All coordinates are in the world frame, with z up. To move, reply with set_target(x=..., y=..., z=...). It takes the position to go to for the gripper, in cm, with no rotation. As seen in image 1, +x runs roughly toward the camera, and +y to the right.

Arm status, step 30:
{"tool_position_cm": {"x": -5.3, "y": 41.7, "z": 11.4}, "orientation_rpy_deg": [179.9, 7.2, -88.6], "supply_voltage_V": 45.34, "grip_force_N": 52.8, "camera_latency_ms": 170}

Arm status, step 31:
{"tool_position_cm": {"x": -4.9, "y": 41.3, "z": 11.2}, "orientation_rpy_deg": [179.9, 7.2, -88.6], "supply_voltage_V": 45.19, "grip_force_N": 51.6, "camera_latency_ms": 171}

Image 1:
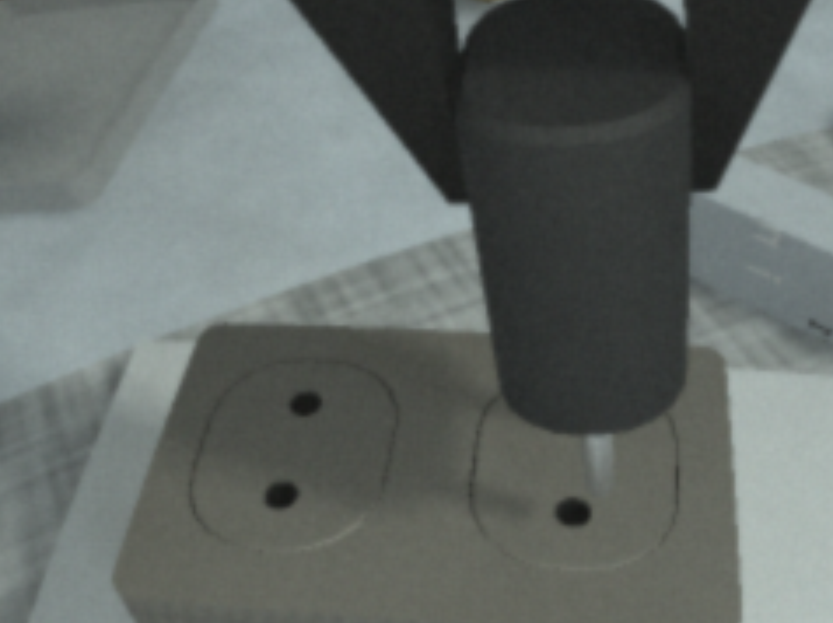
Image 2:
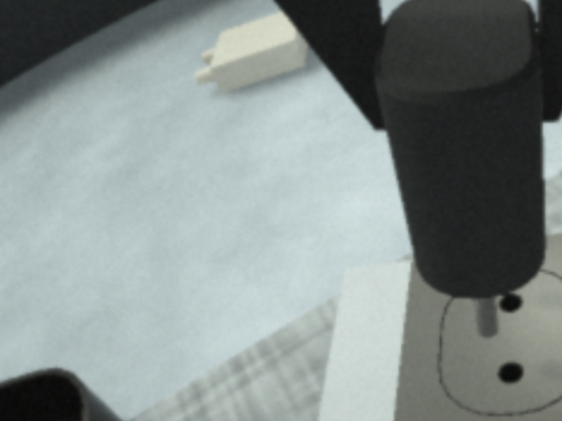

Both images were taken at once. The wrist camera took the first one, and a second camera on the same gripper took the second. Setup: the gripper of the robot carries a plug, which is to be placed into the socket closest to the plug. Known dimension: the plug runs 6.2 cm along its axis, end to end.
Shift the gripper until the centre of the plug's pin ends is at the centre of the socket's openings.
set_target(x=-5.2, y=41.0, z=10.1)
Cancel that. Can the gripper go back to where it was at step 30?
set_target(x=-5.3, y=41.7, z=11.4)
